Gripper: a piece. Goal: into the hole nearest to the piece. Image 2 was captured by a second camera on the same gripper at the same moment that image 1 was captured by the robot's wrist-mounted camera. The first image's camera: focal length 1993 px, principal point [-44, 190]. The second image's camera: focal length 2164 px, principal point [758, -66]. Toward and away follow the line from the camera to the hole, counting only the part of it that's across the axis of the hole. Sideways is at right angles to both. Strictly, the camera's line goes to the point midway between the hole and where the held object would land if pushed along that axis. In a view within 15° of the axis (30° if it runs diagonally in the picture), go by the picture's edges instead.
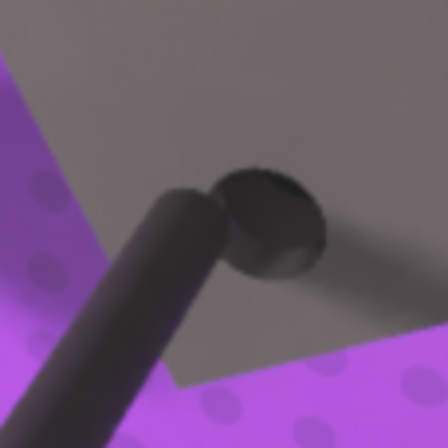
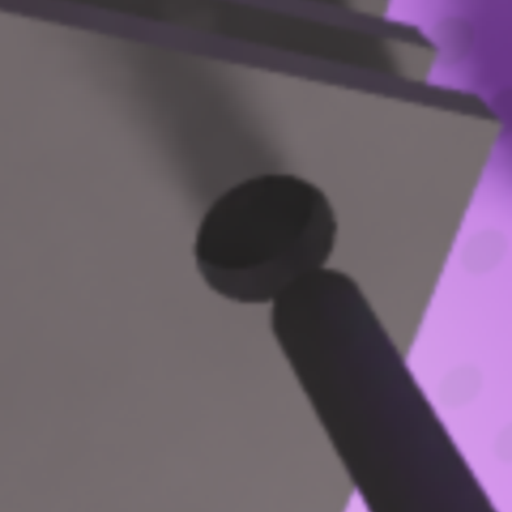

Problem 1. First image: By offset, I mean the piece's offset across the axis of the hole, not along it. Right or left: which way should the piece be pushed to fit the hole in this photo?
It should be pushed to the right.

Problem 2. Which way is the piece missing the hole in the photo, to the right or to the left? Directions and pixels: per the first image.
It's missing it to the left.

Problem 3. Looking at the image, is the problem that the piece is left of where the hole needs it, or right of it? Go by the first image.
It's left of it.
